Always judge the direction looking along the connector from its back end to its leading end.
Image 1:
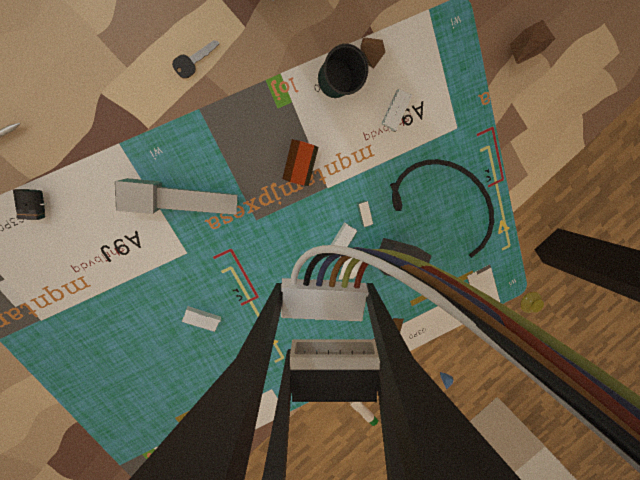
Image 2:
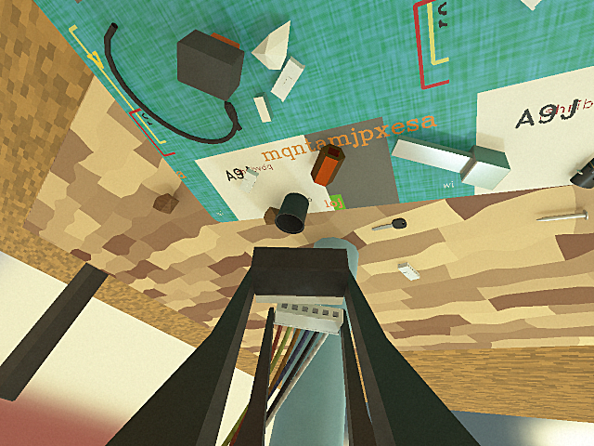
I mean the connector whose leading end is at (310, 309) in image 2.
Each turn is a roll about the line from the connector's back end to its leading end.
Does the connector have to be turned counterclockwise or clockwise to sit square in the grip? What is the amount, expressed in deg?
6° clockwise
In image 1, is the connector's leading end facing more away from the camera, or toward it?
away
